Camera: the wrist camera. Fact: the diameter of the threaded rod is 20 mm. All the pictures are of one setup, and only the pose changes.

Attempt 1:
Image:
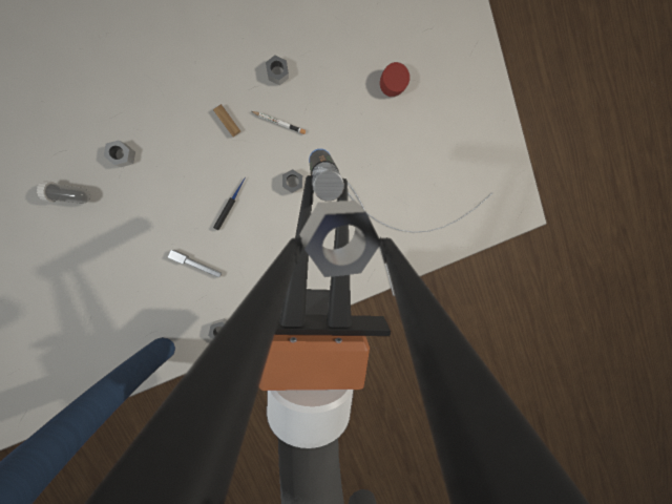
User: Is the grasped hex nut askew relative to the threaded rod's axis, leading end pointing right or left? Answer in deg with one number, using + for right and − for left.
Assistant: -7
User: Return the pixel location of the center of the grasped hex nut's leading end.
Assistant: (335, 231)
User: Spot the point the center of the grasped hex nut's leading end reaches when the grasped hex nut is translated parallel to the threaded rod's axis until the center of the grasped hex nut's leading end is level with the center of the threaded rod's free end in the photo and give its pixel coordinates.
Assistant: (329, 206)

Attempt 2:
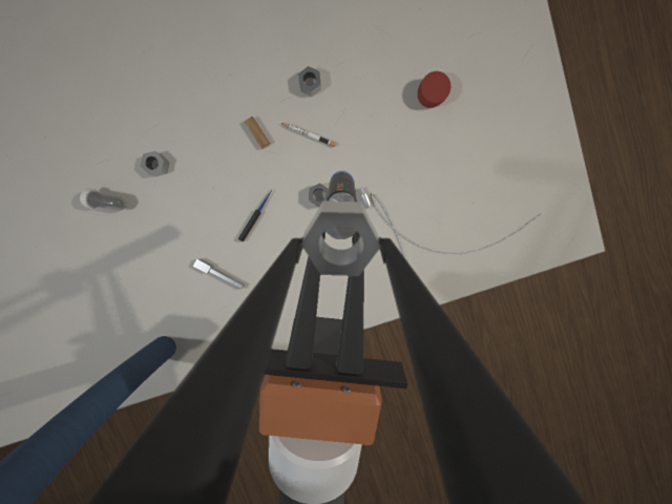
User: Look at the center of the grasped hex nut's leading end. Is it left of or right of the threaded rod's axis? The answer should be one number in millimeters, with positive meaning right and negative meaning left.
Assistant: 0.0
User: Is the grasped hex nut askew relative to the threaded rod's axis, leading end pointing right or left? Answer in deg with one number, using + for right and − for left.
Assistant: 0
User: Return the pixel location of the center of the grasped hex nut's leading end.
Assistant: (341, 231)
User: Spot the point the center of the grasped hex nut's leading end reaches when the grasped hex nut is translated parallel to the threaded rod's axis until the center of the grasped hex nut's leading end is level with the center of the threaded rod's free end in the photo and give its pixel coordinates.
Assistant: (341, 224)

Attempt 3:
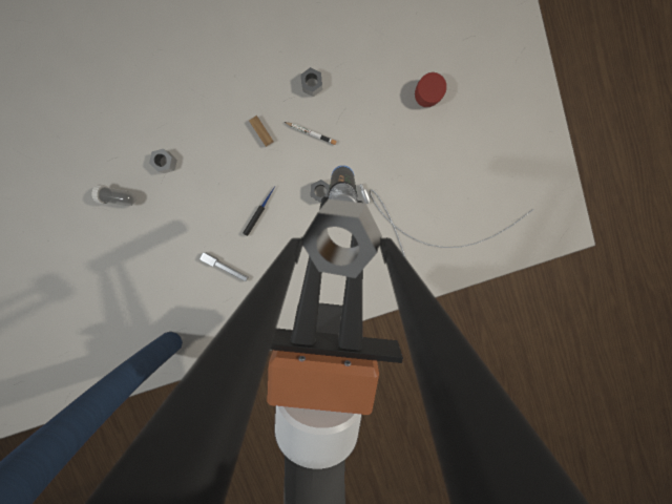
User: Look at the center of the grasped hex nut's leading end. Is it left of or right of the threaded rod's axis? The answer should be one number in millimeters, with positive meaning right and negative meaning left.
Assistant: +2.0
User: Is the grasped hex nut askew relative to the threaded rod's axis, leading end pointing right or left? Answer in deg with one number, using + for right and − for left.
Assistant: +15
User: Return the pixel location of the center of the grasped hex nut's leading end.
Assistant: (346, 230)
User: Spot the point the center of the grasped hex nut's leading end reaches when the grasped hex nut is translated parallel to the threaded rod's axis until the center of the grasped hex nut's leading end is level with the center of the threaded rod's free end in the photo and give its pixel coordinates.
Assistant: (345, 210)

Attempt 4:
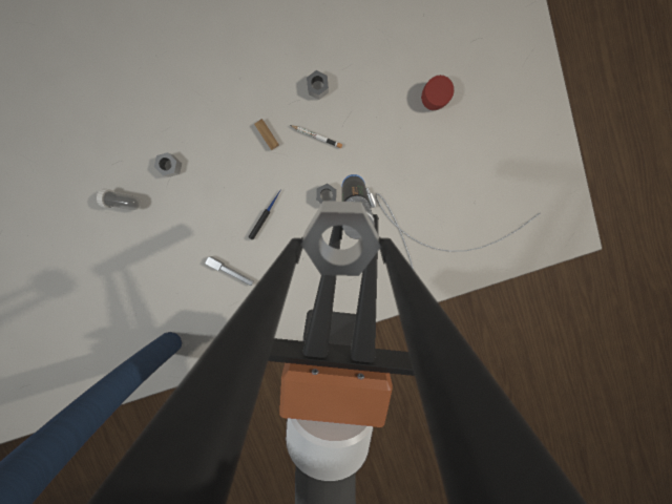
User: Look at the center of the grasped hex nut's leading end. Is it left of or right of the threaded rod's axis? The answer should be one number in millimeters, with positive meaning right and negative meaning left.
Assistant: -9.9
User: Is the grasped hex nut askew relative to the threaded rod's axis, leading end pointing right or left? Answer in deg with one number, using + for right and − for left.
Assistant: 0
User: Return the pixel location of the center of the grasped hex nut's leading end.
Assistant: (341, 231)
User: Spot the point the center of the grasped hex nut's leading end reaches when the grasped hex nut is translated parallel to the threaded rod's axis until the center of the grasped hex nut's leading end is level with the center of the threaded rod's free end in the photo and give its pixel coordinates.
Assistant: (341, 214)

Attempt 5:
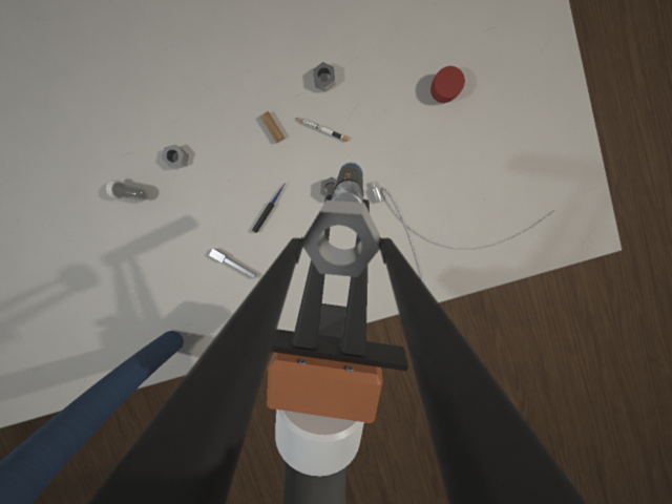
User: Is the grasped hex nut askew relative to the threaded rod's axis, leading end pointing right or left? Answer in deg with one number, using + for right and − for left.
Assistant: +4
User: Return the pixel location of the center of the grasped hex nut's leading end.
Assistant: (343, 231)
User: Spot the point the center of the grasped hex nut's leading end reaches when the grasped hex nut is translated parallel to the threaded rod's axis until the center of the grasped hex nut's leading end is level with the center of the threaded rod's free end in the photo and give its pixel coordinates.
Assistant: (345, 215)

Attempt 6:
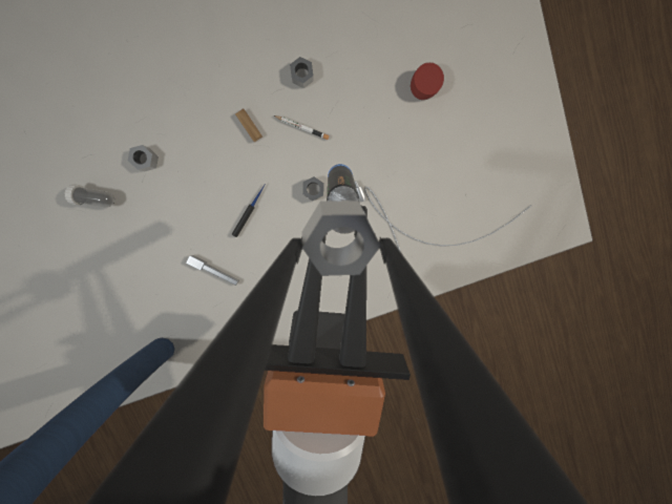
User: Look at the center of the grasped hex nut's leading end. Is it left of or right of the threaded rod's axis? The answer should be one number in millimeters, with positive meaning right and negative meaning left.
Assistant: -4.2
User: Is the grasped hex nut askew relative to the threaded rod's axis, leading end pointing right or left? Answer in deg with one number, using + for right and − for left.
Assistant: -5
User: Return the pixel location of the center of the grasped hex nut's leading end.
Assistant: (338, 230)
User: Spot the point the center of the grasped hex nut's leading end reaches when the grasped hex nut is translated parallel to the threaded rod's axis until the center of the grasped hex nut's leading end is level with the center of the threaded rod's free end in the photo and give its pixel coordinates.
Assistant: (337, 222)

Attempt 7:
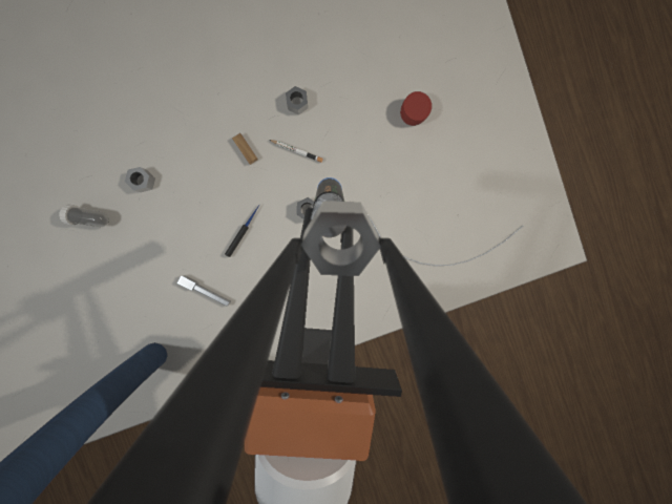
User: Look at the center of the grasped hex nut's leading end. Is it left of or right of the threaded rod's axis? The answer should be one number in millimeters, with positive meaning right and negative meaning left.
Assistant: +5.8
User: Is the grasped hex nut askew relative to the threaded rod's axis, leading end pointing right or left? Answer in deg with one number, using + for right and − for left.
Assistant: +3
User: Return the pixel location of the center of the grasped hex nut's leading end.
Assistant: (341, 231)
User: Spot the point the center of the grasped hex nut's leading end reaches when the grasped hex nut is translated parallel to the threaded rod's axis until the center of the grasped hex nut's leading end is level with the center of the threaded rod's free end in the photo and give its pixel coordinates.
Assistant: (340, 226)
